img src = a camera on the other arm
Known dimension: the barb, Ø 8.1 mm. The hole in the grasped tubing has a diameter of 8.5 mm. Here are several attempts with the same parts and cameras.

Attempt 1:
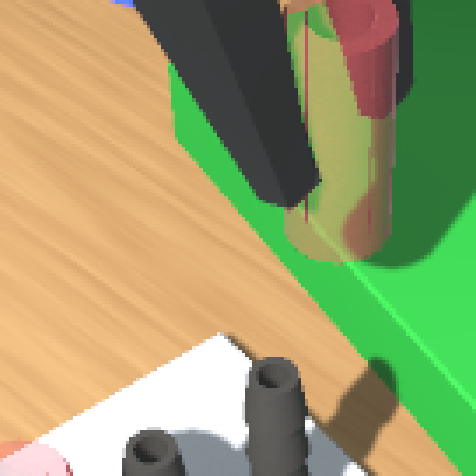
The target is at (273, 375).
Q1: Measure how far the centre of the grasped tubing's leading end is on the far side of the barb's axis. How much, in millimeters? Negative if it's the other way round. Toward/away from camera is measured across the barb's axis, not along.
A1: 25
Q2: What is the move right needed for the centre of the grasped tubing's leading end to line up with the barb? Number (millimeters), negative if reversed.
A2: -9
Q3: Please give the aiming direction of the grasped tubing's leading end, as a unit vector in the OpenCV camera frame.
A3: [-0.05, 0.75, 0.66]
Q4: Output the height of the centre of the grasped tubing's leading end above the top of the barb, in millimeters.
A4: 0

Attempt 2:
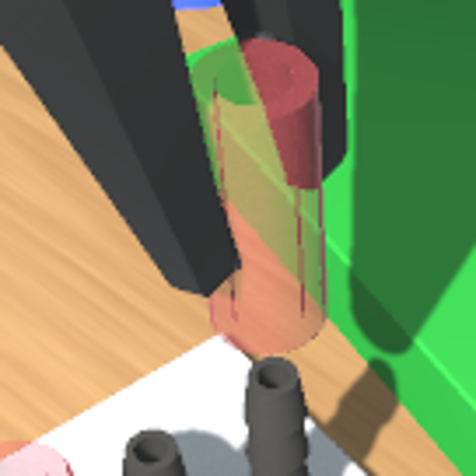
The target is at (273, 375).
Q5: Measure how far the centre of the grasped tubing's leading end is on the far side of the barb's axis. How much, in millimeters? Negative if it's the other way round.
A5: 0
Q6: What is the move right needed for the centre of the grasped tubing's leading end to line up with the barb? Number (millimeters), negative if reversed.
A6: 0
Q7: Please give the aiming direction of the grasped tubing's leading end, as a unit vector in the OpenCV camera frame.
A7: [-0.01, 0.77, 0.64]
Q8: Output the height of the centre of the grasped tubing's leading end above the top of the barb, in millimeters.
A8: 11

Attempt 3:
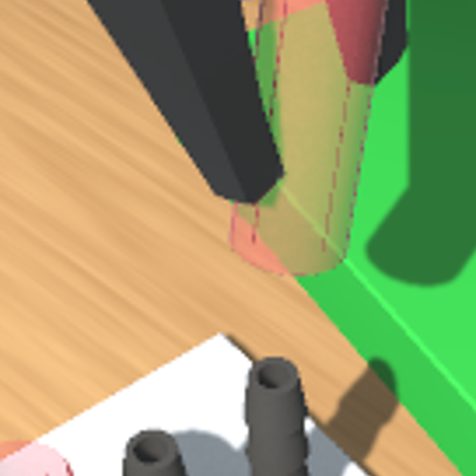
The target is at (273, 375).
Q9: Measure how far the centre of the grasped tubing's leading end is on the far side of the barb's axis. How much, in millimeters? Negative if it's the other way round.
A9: 4
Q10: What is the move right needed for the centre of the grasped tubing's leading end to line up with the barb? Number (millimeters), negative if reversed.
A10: -3
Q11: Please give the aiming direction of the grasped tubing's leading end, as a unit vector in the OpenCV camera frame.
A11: [-0.16, 0.89, 0.42]
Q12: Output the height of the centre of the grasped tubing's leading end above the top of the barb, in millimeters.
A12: 18

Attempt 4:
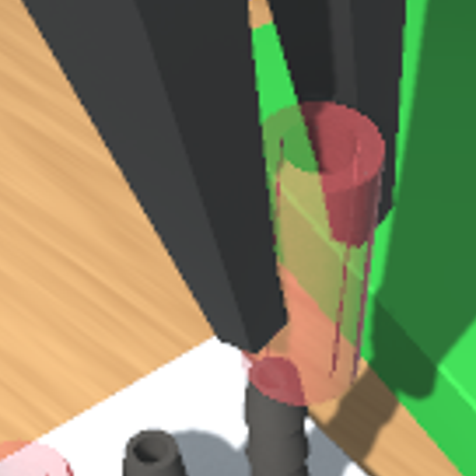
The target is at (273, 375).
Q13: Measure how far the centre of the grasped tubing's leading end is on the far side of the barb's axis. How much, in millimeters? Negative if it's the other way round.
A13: -3
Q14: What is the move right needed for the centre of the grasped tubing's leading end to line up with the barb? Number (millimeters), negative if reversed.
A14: -3
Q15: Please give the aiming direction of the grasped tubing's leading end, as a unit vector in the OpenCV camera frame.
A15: [-0.11, 0.74, 0.67]
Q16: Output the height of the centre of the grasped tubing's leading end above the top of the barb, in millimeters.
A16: 5
